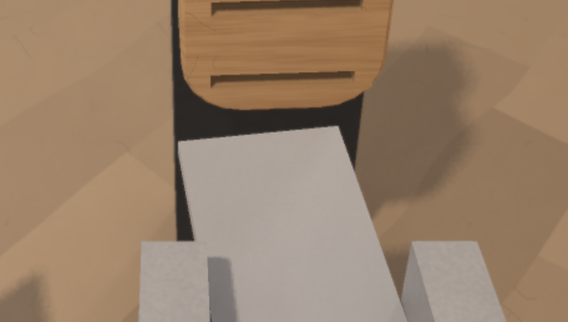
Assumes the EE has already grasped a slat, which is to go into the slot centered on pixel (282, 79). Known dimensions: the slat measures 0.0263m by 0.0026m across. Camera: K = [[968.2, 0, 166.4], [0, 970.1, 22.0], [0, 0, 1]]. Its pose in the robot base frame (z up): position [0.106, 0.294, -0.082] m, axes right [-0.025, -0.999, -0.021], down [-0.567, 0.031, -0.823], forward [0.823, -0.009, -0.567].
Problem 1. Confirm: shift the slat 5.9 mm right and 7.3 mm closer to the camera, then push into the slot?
No. That move goes the wrong way. Tilt the slat's tail end 5 degrees left and 8 degrees closer to the camera, pivoting on its leading end. Shift the slat 5.9 mm right and 7.3 mm farther from the camera. Then slide it straight in.
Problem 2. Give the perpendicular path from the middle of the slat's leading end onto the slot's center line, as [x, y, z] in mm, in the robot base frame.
[0.0, -7.1, -6.2]
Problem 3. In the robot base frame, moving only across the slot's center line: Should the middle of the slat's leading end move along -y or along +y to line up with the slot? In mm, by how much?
7.1 mm -y
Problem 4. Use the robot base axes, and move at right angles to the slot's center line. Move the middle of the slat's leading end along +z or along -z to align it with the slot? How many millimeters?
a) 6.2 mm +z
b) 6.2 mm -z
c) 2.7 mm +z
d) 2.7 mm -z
b
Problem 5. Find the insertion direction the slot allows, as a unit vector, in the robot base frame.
[1.00, 0.00, 0.00]
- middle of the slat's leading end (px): (258, 138)
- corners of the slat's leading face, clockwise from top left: (178, 140), (337, 125), (335, 135), (177, 151)
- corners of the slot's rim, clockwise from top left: (210, 75), (355, 70), (353, 83), (210, 88)
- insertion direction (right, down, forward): [-0.02, -0.57, 0.82]
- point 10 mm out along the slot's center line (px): (289, 114)
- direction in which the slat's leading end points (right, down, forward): [-0.13, -0.66, 0.74]
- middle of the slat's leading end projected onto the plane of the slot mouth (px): (245, 54)
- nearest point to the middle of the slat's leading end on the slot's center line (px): (299, 164)
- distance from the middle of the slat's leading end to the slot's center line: 9.4 mm
